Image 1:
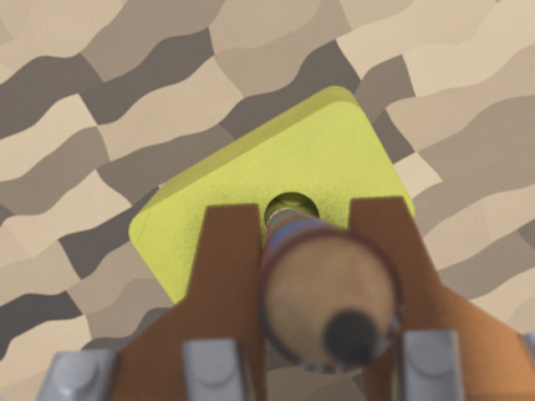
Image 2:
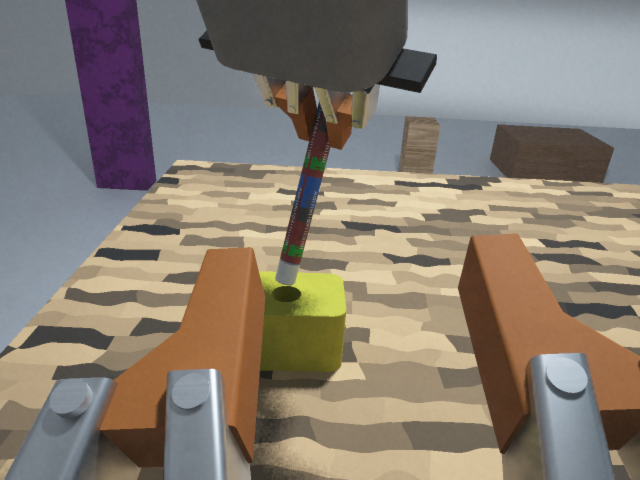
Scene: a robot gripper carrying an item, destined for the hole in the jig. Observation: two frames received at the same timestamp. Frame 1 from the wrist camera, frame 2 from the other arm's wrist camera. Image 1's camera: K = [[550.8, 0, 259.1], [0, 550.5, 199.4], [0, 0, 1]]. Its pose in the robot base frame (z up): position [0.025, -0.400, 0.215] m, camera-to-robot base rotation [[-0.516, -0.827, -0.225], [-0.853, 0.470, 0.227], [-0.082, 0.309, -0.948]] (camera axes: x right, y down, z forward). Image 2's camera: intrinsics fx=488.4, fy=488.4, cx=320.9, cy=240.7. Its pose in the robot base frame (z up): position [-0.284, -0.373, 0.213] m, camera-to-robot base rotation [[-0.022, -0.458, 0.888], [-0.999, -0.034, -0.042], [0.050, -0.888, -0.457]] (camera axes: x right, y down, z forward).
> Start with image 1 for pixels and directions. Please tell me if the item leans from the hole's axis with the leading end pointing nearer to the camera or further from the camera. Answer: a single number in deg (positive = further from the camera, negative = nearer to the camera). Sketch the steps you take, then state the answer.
If it were straight, the item would be seen about 21° from end-on
It's seen about 3° from end-on
Its back end leans 21 - 3 = 18° nearer to the camera, so its leading end points further from the camera
Answer: 18

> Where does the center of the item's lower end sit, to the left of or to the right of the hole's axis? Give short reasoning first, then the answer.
Leading end at [287, 228], hole at [291, 218]
Gap along the axis ≈ 8.5 mm
Pushed straight in, it lands at [288, 219]
Its miss has a component of 3.4 px to the left
Scale that way ≈ 3.01 px/mm
Offset = 3.4 / 3.01 = 1.1 mm
Answer: left

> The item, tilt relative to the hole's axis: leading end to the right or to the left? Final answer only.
left
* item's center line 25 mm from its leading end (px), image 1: [290, 233]
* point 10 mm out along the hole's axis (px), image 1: [290, 228]
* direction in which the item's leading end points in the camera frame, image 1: [0.02, 0.00, 1.00]
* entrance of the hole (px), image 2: [286, 293]
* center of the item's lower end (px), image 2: [284, 282]
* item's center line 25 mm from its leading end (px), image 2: [294, 243]
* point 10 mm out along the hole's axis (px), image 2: [286, 280]
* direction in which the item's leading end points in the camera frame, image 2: [-0.25, 0.94, 0.21]
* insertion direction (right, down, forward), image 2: [-0.05, 0.89, 0.46]
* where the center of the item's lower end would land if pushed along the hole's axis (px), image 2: [284, 293]
